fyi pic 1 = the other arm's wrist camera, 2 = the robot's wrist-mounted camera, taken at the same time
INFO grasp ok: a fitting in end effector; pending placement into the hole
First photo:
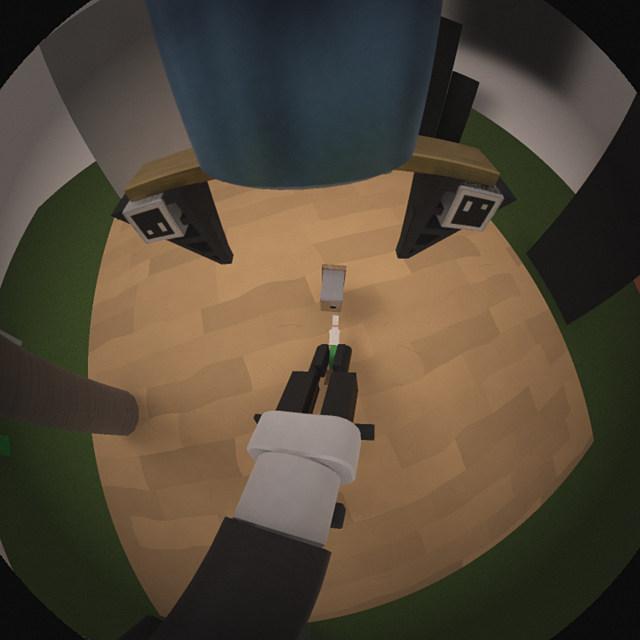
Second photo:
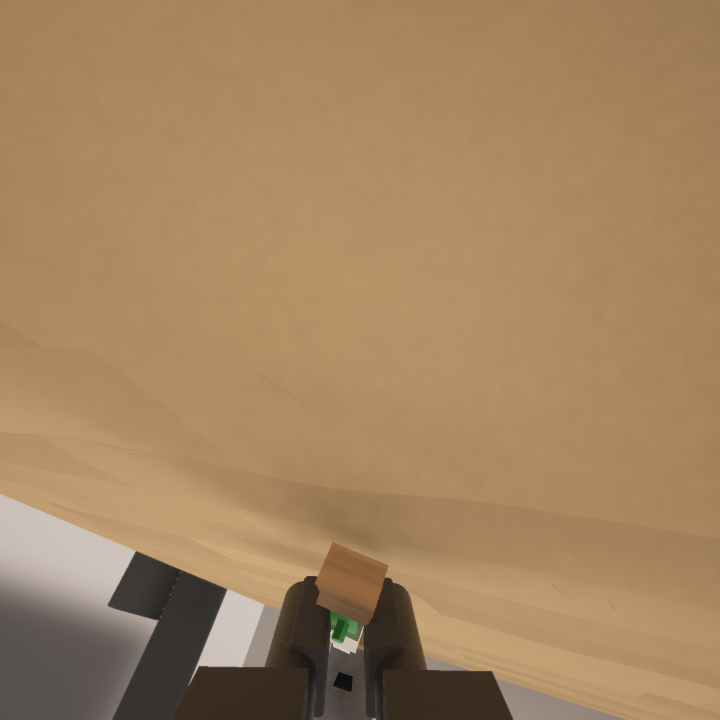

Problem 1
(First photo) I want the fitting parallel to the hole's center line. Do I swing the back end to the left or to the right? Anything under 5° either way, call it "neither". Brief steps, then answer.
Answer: Leading end at (335, 315)
50 mm back along its center line: (333, 359)
If it were straight, that would be at (331, 358)
The difference has a component of 1.2 px to the right
At about 0.92 px/mm, that's 1.2 / 0.92 = 1.3 mm
Its back end leans asin(1.3 / 50) = 1° that way, so its leading end points to the left
Final answer: neither
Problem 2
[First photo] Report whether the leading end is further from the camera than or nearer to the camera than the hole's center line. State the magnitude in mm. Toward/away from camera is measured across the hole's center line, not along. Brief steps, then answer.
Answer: Leading end at (335, 315), hole at (333, 307)
Gap along the axis ≈ 4.9 mm
Pushed straight in, it lands at (335, 312)
Its miss has a component of 4.4 px further from the camera
Scale that way ≈ 0.39 px/mm
Offset = 4.4 / 0.39 = 11.3 mm
Final answer: 11.3 mm further
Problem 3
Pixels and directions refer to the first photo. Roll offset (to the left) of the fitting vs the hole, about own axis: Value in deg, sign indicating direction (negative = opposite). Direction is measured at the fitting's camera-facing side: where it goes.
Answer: -5
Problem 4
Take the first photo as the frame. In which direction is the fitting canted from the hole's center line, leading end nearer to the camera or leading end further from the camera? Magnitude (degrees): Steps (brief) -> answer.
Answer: If it were straight, the fitting would be seen about 65° from end-on
It's seen about 75° from end-on
Its back end leans 75 - 65 = 10° further from the camera, so its leading end points nearer to the camera
Final answer: 10° nearer
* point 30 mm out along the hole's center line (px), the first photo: (330, 332)
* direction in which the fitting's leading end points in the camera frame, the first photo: [0.07, -0.97, 0.23]
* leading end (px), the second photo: (343, 644)
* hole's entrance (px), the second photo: (343, 681)
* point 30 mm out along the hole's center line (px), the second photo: (344, 686)
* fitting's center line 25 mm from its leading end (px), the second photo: (345, 627)
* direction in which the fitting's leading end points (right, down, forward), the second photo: [-0.06, 0.68, 0.73]
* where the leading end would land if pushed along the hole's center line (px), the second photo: (343, 644)
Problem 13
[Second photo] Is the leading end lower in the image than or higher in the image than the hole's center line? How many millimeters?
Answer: 11.7 mm higher
